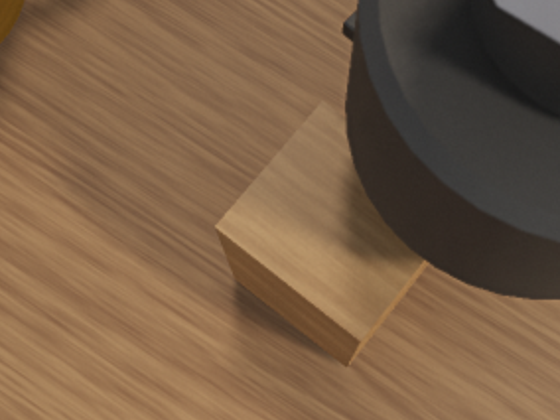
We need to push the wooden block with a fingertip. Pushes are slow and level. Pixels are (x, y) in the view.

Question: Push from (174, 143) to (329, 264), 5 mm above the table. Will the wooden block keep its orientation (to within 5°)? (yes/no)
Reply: yes
